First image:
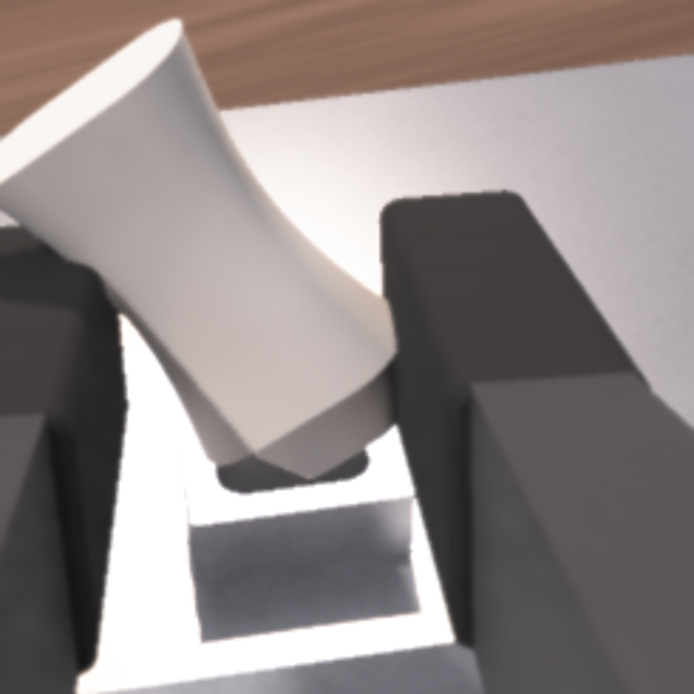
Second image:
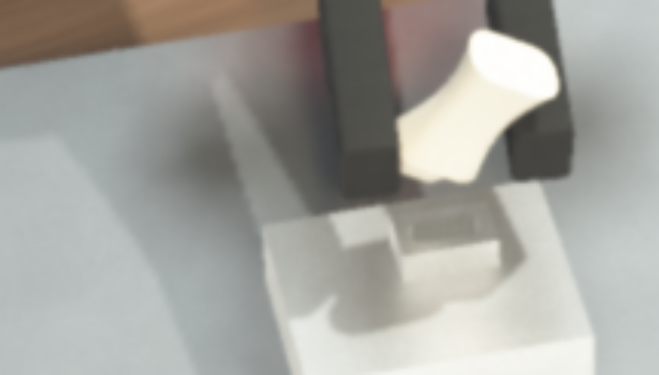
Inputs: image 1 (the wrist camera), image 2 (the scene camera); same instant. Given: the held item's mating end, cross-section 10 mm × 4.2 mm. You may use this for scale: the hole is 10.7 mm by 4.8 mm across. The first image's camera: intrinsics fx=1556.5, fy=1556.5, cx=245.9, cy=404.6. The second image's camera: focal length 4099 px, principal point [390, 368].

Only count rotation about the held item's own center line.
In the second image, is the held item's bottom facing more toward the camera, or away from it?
Away
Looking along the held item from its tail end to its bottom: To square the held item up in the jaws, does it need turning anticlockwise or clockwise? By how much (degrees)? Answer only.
3° anticlockwise
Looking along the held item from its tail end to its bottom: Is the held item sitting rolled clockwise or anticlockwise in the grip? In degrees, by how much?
3° clockwise
